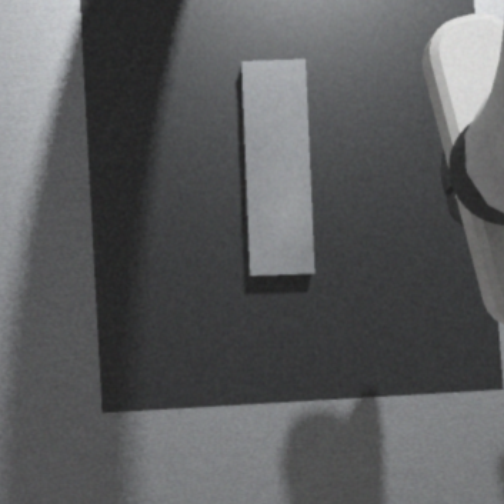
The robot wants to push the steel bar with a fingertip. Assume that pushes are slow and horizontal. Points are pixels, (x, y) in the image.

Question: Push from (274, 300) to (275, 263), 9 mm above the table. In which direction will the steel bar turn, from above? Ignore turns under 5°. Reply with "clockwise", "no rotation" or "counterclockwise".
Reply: no rotation
